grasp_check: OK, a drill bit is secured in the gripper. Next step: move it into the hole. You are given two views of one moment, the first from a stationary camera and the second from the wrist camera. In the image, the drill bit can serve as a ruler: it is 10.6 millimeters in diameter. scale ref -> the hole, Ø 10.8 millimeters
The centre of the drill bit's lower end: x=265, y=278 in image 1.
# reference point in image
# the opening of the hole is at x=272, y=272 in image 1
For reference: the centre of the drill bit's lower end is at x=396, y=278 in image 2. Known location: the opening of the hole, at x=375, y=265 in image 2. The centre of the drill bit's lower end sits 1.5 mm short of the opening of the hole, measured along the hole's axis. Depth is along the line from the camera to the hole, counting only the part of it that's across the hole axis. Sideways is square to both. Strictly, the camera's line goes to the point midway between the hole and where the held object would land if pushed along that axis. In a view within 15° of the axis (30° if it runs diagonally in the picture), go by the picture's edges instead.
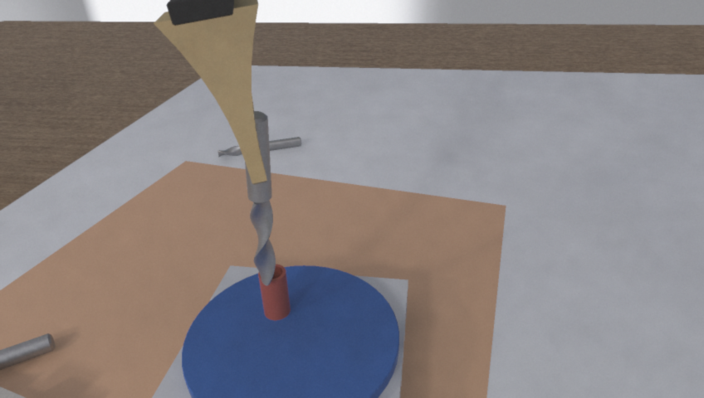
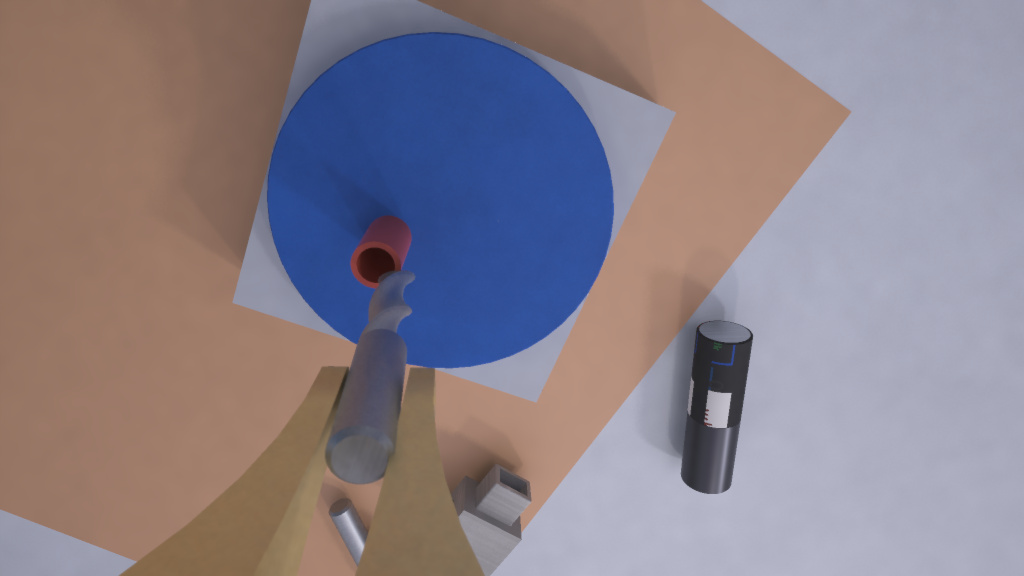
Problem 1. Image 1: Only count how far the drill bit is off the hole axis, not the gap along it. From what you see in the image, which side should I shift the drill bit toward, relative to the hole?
The right
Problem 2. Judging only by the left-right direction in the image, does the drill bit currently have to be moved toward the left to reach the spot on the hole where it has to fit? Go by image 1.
No
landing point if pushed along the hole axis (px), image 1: x=266, y=280
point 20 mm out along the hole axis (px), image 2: x=362, y=292
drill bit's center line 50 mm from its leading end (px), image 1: x=260, y=196
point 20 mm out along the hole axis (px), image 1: x=267, y=241
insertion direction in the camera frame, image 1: [0.02, 0.86, 0.51]
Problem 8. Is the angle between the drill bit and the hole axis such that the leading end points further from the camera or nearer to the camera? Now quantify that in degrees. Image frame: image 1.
further, 4°
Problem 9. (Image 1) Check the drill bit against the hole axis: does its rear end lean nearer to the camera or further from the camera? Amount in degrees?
nearer, 4°
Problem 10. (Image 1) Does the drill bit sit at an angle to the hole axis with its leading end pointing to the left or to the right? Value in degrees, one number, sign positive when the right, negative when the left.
-3
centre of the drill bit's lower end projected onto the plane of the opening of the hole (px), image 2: x=397, y=276
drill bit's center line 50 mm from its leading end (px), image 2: x=381, y=352
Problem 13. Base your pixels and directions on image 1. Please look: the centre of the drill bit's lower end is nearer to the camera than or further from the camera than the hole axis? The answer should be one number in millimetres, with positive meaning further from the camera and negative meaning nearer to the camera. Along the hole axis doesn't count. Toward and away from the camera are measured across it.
-6
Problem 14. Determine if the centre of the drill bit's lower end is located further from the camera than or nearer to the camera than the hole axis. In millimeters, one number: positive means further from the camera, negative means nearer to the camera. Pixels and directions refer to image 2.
1
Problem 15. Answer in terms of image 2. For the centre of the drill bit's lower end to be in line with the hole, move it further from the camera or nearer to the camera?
nearer
